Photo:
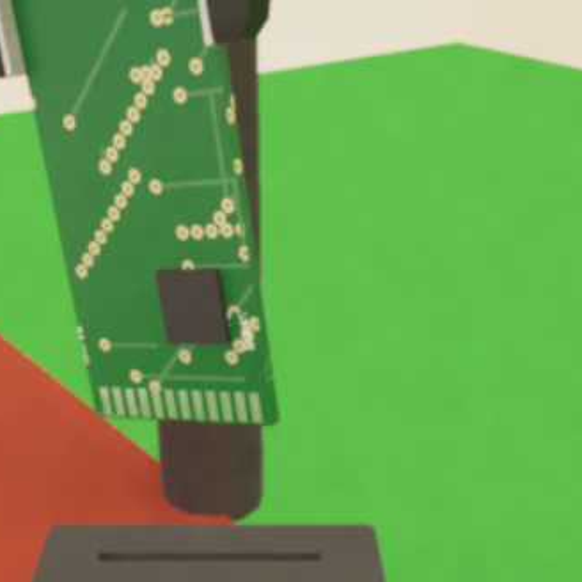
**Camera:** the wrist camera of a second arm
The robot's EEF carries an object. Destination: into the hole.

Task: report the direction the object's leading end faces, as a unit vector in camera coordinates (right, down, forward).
[0.14, 0.92, 0.36]
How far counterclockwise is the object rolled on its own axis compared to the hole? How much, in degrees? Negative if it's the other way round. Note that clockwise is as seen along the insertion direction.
-31
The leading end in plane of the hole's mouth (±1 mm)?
no
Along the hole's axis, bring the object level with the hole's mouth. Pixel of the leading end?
(187, 520)
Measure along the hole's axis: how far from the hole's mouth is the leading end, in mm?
13.7 mm
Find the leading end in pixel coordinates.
(184, 419)
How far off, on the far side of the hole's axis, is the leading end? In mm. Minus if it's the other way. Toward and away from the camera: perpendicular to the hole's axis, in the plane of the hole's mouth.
9.3
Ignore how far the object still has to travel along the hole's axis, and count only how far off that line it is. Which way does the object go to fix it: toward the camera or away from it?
Toward the camera, 9.3 mm.
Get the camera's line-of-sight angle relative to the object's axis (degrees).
73°
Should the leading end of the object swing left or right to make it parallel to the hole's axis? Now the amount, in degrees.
left, 8°
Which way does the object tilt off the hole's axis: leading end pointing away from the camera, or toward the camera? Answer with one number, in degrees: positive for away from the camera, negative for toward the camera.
-4
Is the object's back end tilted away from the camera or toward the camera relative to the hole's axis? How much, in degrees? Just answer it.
away, 4°
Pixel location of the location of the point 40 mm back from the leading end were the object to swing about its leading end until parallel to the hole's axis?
(173, 68)
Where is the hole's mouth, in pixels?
(210, 555)
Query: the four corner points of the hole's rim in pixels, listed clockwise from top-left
(99, 551), (321, 551), (322, 559), (97, 559)
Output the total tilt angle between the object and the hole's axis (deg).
9°
